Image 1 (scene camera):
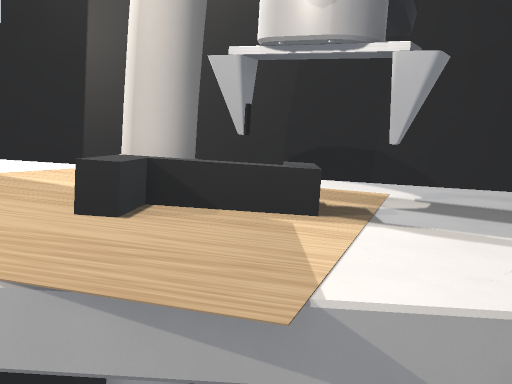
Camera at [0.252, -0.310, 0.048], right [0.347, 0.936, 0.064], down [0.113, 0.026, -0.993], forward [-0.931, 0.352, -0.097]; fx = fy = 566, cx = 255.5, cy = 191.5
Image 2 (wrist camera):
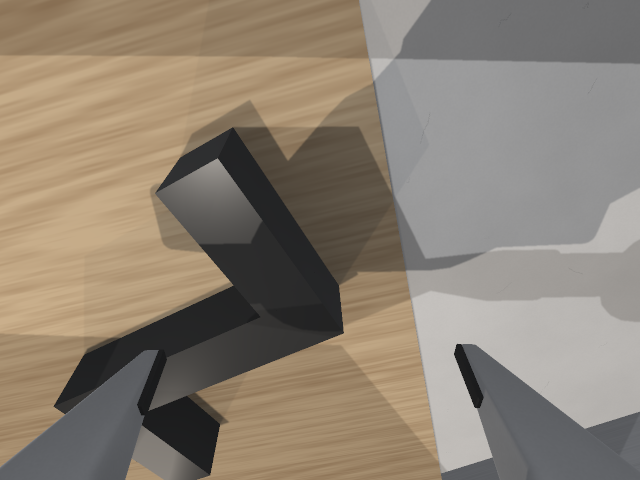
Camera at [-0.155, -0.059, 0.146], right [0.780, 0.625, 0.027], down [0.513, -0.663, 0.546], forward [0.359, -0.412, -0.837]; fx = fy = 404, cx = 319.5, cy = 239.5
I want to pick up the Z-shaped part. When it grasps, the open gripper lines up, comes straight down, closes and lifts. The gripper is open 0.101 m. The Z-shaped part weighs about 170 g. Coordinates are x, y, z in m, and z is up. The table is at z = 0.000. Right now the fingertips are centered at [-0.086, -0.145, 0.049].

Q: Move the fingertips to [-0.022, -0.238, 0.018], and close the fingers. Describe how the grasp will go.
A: A finger hits the Z-shaped part on the way in.

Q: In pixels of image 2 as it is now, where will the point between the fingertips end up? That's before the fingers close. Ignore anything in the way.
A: [298, 445]
